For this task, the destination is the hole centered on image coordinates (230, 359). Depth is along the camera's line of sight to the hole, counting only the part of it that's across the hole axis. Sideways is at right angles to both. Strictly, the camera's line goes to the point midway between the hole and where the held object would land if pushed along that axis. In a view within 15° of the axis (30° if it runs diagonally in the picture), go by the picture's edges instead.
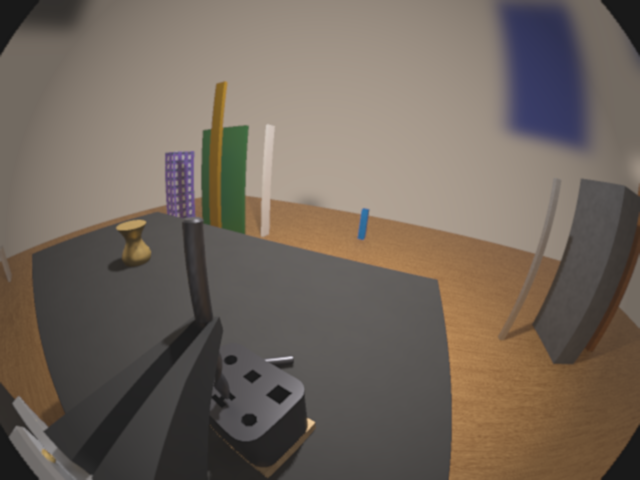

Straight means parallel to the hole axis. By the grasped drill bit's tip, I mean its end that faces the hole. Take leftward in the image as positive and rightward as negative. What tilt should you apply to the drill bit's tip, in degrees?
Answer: -5°
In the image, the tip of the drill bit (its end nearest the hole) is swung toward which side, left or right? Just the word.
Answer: left
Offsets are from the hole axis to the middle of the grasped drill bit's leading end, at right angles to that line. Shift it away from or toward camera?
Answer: Away
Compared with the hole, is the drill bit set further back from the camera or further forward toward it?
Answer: Further forward
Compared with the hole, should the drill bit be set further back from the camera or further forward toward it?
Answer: Further back
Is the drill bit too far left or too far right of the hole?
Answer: left
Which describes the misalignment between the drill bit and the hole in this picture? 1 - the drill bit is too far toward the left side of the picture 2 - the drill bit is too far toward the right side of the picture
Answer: 1
